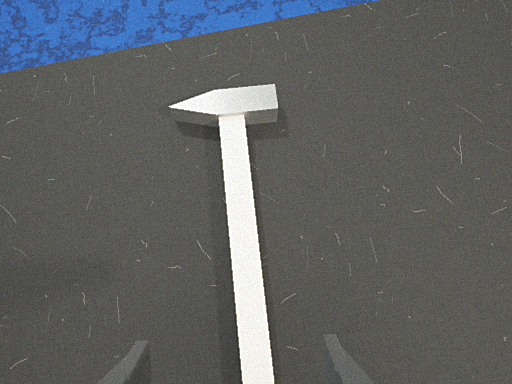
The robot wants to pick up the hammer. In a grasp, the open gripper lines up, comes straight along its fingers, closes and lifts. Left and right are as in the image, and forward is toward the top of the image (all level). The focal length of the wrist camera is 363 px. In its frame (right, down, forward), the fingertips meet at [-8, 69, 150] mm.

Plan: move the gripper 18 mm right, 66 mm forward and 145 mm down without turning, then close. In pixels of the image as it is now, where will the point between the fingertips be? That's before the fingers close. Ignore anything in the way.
[269, 250]

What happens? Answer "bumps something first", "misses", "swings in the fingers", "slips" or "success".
swings in the fingers

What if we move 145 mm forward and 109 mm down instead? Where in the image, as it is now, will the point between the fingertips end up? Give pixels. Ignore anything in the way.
[247, 147]

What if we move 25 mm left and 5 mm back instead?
[174, 370]
